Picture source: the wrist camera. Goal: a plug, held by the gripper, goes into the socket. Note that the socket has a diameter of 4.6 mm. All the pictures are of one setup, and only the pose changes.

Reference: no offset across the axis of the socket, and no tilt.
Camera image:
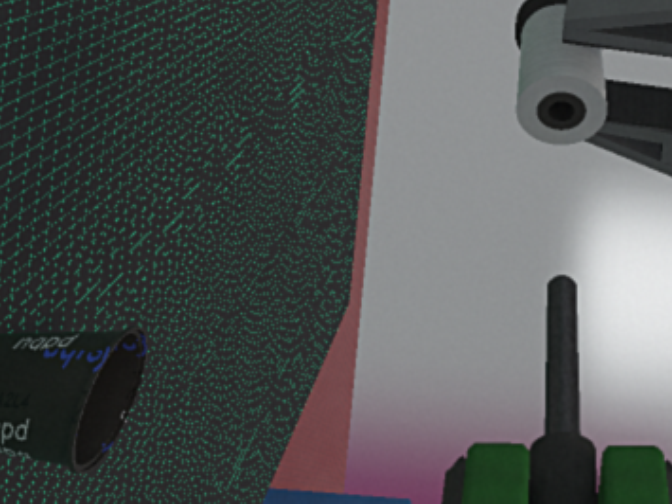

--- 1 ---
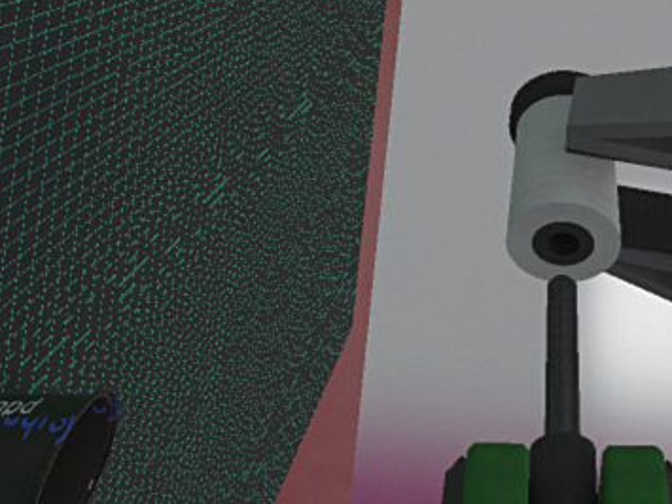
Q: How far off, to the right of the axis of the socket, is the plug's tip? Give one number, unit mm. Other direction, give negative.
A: -0.1

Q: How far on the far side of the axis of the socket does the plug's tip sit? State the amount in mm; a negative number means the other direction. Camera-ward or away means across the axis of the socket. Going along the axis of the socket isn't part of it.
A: 2.0

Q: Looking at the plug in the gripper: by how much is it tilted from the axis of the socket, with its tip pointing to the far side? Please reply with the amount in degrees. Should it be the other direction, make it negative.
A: -1
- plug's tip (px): (562, 281)
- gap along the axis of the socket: 3.8 mm

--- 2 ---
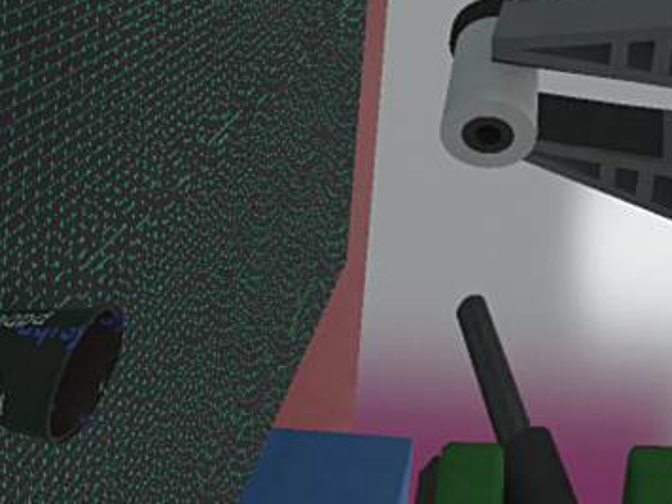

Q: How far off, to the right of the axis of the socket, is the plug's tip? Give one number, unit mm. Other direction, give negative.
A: 0.1

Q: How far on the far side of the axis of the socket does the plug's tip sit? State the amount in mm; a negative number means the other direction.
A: 1.7

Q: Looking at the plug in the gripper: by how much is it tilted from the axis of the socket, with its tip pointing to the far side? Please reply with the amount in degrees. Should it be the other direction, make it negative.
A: 11
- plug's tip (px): (469, 303)
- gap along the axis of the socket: 24.5 mm

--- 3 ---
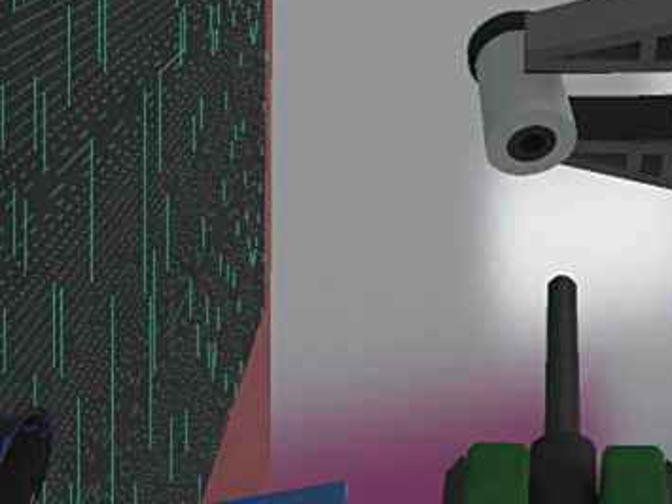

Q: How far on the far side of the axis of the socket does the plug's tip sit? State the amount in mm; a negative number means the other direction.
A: -5.1

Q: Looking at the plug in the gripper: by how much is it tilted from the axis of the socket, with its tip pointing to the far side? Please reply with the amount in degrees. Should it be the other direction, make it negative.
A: 4
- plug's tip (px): (562, 281)
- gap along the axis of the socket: 25.9 mm

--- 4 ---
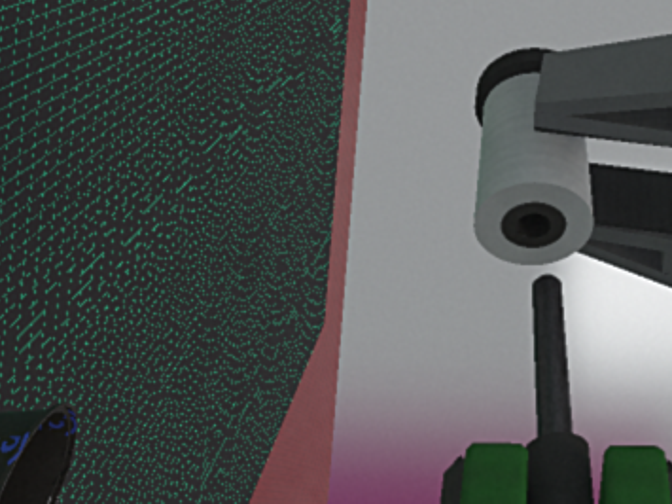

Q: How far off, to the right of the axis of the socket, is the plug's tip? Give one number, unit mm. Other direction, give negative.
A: 1.6

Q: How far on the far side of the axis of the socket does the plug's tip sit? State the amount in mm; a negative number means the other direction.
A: 7.4

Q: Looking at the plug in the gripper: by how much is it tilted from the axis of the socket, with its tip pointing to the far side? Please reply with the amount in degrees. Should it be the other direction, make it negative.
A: 0
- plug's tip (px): (546, 280)
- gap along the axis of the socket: 2.4 mm

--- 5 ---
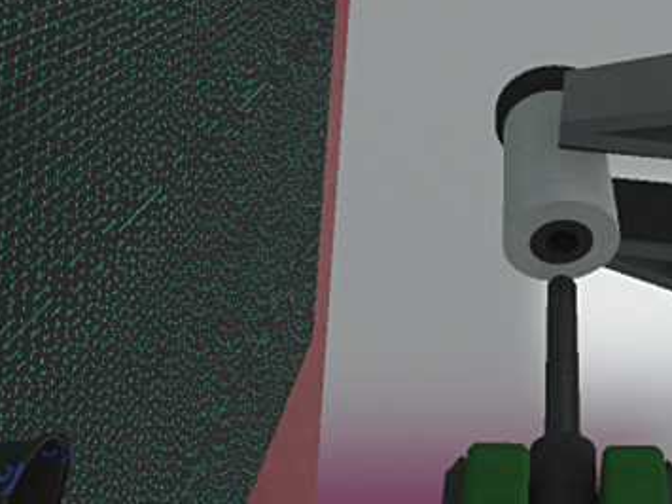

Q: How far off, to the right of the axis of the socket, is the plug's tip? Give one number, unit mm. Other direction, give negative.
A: -0.3

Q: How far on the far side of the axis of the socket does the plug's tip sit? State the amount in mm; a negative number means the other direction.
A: 4.1

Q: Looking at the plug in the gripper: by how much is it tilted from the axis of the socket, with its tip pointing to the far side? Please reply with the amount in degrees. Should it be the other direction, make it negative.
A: 0
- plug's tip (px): (562, 281)
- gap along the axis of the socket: 2.5 mm

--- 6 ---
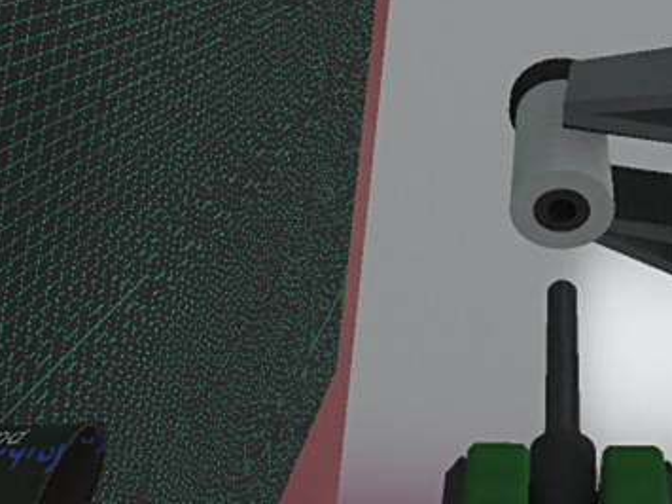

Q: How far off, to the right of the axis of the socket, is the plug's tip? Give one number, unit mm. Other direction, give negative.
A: 0.0

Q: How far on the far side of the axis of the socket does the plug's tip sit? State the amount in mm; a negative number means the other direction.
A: 0.0

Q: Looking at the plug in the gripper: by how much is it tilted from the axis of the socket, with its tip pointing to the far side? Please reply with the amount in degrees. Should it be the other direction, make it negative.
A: 0
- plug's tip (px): (562, 286)
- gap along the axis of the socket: 11.6 mm

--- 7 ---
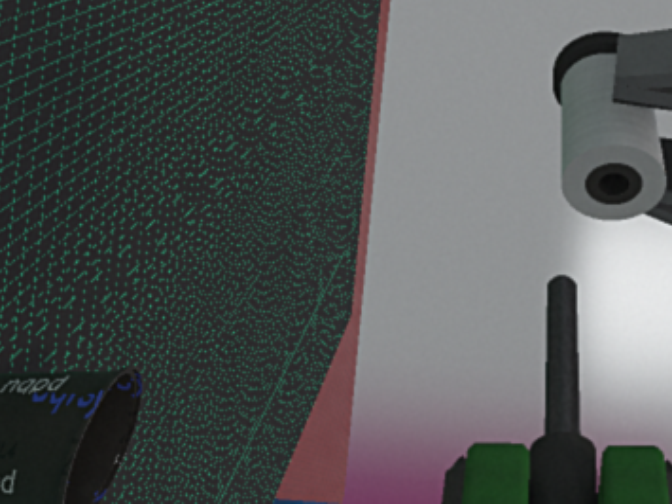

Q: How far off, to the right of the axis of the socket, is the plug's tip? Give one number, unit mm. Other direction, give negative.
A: -7.9

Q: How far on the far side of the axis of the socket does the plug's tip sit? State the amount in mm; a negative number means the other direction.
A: 1.7

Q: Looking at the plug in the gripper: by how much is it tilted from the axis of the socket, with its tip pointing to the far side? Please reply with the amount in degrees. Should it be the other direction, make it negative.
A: 0
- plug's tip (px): (562, 281)
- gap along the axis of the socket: 13.0 mm
